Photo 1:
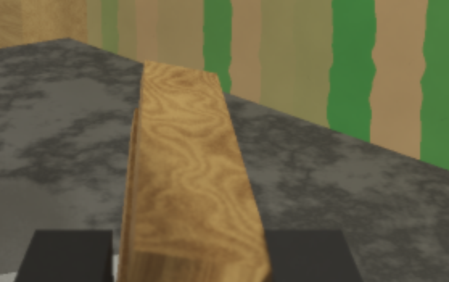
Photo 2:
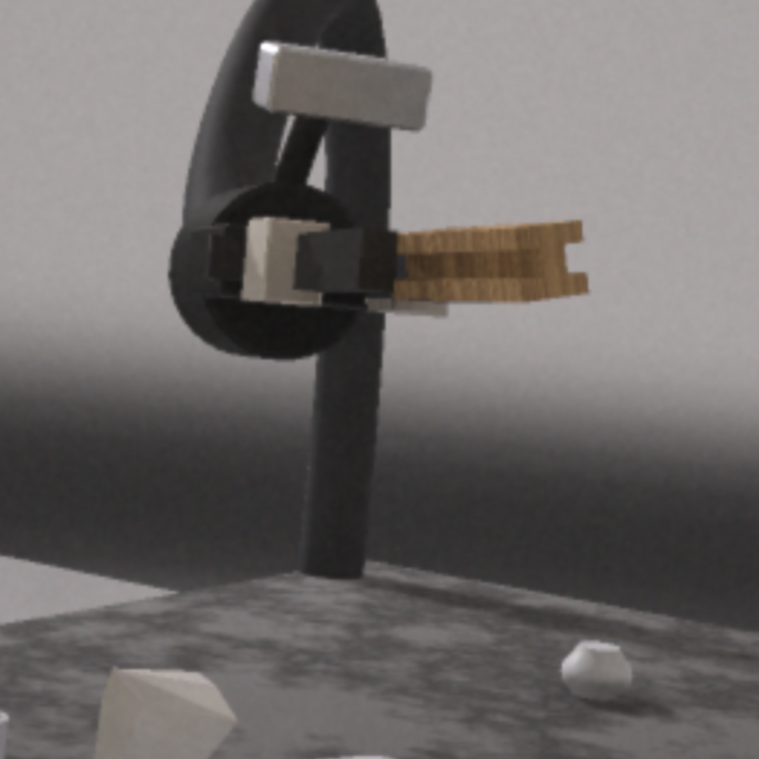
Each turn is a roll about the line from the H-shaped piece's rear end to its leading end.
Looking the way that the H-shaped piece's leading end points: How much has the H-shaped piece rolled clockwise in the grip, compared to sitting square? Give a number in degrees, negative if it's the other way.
12.1
